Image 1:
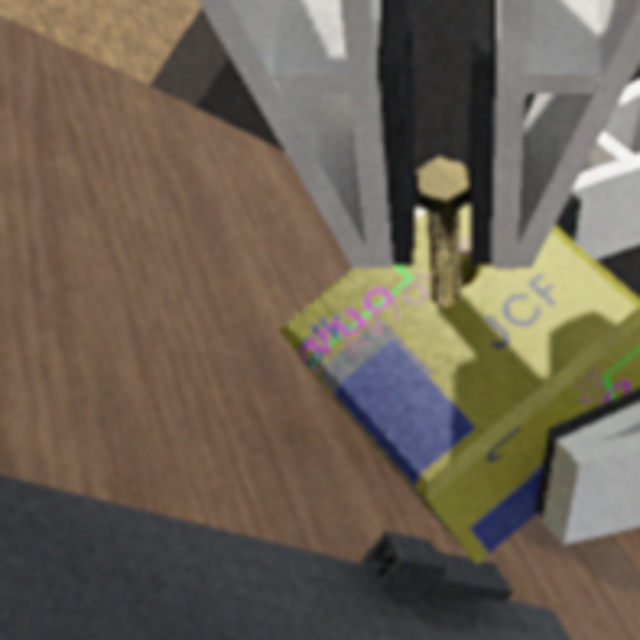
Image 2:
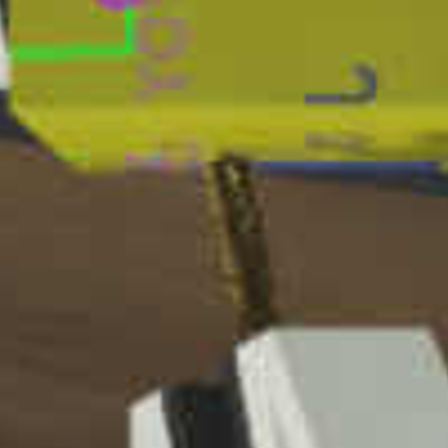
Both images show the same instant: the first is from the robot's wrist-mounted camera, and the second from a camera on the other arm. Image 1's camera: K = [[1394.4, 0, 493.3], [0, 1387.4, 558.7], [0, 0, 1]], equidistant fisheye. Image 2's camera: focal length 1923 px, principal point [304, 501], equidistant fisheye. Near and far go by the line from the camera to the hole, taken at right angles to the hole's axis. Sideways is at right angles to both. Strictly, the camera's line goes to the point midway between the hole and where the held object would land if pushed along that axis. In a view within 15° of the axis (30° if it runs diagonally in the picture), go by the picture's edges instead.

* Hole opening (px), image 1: [459, 269]
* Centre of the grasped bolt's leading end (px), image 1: [445, 295]
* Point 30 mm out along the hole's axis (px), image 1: [347, 66]
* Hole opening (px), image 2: [194, 144]
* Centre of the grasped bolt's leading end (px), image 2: [227, 158]
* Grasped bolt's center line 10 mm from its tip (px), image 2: [258, 312]
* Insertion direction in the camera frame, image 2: [0.00, -1.00, -0.08]
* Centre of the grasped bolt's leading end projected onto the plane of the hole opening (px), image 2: [227, 149]
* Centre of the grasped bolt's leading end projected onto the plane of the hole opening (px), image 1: [447, 298]

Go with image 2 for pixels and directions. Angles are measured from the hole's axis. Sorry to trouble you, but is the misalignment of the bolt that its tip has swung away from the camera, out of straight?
Yes

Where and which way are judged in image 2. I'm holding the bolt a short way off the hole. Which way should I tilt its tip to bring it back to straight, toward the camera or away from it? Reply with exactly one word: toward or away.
toward

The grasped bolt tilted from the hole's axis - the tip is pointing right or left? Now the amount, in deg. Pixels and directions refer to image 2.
Left, 11°

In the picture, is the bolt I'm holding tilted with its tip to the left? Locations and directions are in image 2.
Yes

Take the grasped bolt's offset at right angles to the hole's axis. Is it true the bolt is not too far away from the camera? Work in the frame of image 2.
No

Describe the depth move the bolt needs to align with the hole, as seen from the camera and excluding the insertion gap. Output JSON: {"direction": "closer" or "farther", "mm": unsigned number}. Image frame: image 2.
{"direction": "closer", "mm": 2.8}

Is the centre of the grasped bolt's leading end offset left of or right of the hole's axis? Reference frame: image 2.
Right

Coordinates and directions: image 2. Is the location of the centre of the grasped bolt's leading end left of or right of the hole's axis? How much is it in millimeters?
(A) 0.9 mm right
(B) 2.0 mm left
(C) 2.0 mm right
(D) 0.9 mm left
C

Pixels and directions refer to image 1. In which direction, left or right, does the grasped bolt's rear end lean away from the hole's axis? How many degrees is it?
Right, 15°
